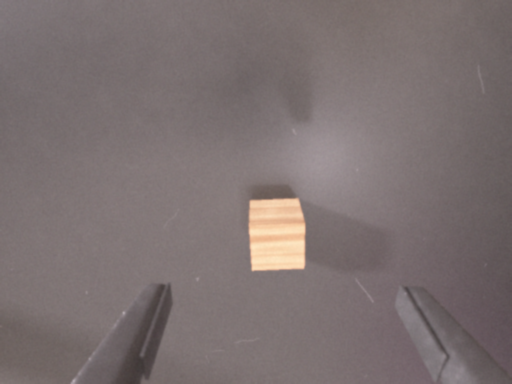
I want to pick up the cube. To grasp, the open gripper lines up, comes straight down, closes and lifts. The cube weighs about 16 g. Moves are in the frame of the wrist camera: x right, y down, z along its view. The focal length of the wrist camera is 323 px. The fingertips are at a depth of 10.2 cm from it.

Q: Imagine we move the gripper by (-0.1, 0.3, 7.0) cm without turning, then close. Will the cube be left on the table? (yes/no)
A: yes

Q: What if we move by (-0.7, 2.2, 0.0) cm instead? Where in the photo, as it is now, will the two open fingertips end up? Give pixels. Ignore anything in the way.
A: (149, 363) and (374, 365)

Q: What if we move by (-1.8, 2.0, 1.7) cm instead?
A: (136, 332) and (328, 334)

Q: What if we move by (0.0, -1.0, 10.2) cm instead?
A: (213, 226) and (326, 227)

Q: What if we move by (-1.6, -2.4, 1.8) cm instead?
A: (141, 212) and (333, 215)

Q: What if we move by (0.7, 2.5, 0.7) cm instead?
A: (196, 360) and (407, 362)

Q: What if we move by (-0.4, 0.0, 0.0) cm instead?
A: (158, 294) and (383, 296)
